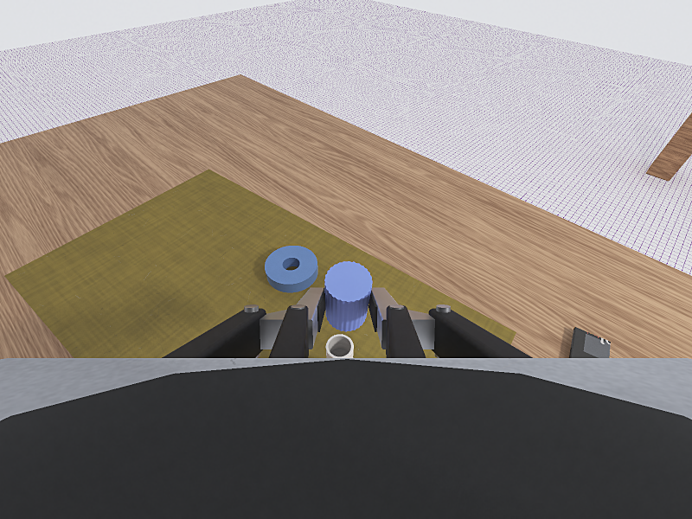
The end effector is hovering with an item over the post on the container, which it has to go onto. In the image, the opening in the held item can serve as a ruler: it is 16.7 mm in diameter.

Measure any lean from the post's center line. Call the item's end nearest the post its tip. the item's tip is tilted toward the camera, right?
no
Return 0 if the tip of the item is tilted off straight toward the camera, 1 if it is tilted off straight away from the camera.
1
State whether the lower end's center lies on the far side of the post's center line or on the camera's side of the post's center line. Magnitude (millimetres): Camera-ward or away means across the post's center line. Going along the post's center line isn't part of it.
0.6 mm to the camera's side
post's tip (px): (339, 346)
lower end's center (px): (346, 312)
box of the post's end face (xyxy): [325, 333, 353, 359]
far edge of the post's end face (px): (339, 333)
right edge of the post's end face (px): (353, 346)
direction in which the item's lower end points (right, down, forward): [-0.04, 0.58, 0.81]
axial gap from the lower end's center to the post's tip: 35.3 mm
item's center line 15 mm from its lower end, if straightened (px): (346, 294)
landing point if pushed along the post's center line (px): (345, 347)
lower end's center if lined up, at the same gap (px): (339, 311)
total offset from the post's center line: 3.3 mm
